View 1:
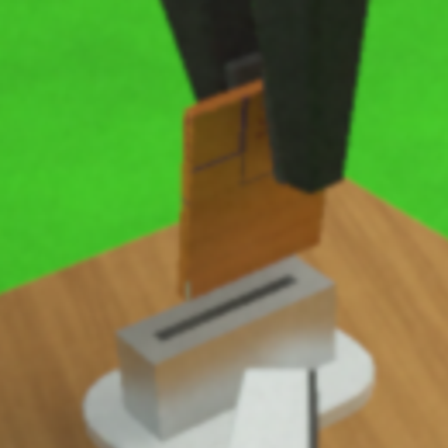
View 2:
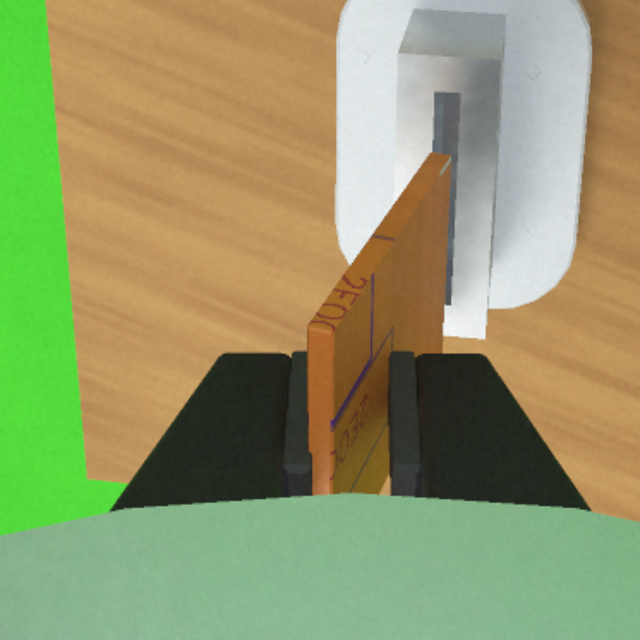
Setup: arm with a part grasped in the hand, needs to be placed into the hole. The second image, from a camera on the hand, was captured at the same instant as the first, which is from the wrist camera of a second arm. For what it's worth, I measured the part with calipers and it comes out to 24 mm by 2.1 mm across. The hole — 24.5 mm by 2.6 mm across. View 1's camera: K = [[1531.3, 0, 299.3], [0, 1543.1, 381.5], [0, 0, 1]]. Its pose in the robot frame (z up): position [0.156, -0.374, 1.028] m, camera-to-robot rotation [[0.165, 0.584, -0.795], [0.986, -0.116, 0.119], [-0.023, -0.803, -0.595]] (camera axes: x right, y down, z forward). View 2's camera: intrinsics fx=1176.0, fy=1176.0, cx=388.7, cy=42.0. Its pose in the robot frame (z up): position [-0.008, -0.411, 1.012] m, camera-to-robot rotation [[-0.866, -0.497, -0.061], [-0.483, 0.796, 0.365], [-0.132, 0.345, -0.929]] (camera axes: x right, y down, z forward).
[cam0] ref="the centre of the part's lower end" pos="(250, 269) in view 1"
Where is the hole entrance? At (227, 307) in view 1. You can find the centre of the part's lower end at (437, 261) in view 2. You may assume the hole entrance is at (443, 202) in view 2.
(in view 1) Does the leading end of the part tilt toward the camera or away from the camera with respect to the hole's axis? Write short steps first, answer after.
If it were straight, the part would be seen about 58° from end-on
It's seen about 49° from end-on
Its tail end leans 58 - 49 = 9° toward the camera, so its leading end points away from the camera
Final answer: away

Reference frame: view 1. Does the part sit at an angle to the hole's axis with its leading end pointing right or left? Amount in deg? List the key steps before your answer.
Leading end at (250, 269)
20 mm back along its center line: (259, 158)
If it were straight, that would be at (243, 145)
The difference has a component of 14.1 px right
At about 7.35 px/mm, that's 14.1 / 7.35 = 1.9 mm
Its tail end leans asin(1.9 / 20) = 5° that way, so its leading end points left
Final answer: left, 5°

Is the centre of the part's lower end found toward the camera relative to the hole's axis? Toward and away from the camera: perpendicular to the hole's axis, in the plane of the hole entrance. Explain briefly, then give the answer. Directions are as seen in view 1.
View 1: leading end at (250, 269), hole at (227, 307)
View 2: leading end at (437, 261), hole at (443, 202)
Let g be the gap along the axis, d the offset away from view 1's camera, and s the offset to the right in view 1
s ≈ 3.5 mm
In view 1 it looks 5.2 mm out along the axis: 0.83 g + 0.55 d - 0.01 s = 5.2
In view 2 it looks 0.5 mm across the axis (right is positive): 0.9 d - 0.45 s = 0.5
Solving: g = 4.8 mm, d = 2.3 mm
Final answer: no
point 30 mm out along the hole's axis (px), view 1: (216, 118)
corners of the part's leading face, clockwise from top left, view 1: (177, 295), (311, 237), (319, 245), (185, 304)
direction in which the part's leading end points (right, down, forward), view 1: [-0.08, 0.70, 0.71]
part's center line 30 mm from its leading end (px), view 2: (328, 448)
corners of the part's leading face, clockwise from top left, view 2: (431, 151), (451, 154), (442, 364), (423, 360)
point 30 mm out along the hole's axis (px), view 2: (409, 380)
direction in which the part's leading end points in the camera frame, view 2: [0.32, -0.32, 0.89]
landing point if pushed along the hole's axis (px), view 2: (441, 238)
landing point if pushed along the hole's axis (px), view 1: (251, 297)

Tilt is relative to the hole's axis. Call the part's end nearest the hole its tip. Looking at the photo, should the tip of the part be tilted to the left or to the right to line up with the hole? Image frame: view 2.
To the left.

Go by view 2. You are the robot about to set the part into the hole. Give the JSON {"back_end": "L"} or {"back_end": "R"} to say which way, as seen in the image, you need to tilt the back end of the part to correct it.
{"back_end": "R"}
